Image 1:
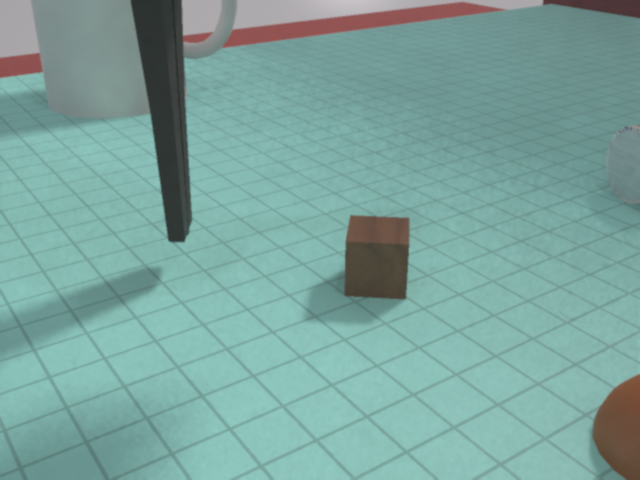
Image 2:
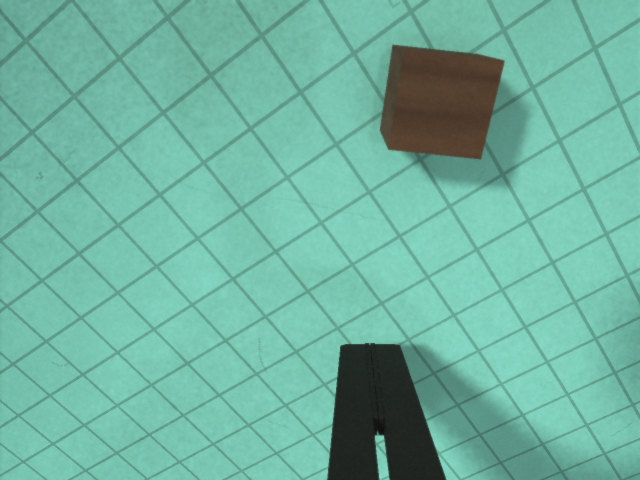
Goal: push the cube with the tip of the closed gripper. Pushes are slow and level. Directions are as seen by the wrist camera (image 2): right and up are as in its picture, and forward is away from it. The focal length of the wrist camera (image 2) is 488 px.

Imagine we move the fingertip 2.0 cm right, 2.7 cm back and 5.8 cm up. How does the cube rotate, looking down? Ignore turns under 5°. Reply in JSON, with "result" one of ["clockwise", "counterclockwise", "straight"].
{"result": "counterclockwise"}

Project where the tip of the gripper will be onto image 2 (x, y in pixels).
(469, 123)

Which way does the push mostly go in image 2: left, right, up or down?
up

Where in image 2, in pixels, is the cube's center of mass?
(434, 99)
